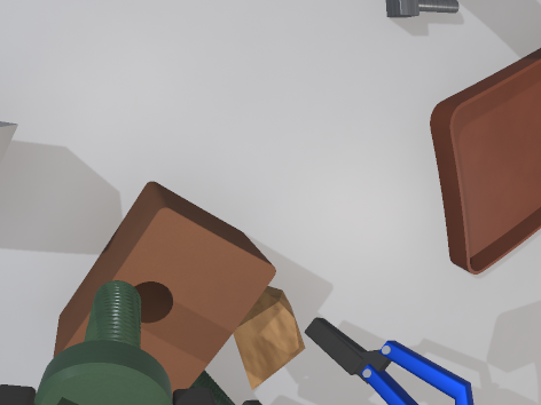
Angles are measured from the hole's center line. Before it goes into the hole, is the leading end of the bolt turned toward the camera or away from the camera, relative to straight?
away

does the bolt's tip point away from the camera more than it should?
yes

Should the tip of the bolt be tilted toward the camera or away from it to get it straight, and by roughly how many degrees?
Toward the camera, 3.5°

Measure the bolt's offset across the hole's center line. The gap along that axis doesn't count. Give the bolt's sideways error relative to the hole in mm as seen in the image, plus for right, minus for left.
-13 mm

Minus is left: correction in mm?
13 mm

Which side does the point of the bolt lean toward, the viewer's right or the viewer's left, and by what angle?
The viewer's right, 4.7°

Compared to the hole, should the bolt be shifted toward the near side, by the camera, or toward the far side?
Toward the far side, 8 mm.

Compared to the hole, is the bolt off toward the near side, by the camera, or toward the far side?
Toward the near side, 8 mm.

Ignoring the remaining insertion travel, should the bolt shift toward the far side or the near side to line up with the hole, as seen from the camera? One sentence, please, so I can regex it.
It should shift toward the far side.
